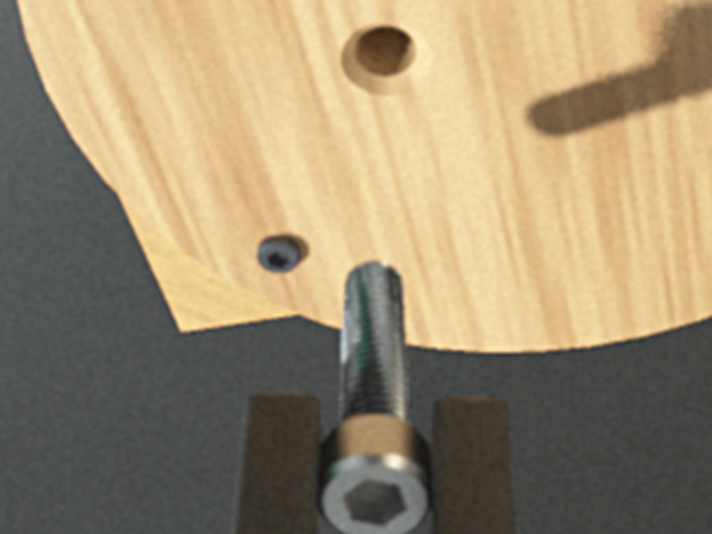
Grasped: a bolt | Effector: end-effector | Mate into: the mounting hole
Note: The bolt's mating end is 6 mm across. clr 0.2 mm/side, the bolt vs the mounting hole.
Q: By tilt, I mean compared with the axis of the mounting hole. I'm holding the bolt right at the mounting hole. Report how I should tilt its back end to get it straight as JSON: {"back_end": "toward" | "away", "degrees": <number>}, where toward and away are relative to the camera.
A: {"back_end": "away", "degrees": 9.6}

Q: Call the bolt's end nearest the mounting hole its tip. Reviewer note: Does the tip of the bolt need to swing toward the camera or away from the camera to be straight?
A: The tip needs to swing 9.6° toward the camera.

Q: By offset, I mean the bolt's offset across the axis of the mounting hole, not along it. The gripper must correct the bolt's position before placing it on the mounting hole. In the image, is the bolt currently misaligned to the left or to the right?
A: To the left

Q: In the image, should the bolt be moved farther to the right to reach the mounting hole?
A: Yes

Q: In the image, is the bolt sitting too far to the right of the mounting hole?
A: No

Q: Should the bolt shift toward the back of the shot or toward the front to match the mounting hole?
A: Toward the front

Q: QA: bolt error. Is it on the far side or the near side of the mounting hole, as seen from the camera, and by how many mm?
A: Far side, 12 mm
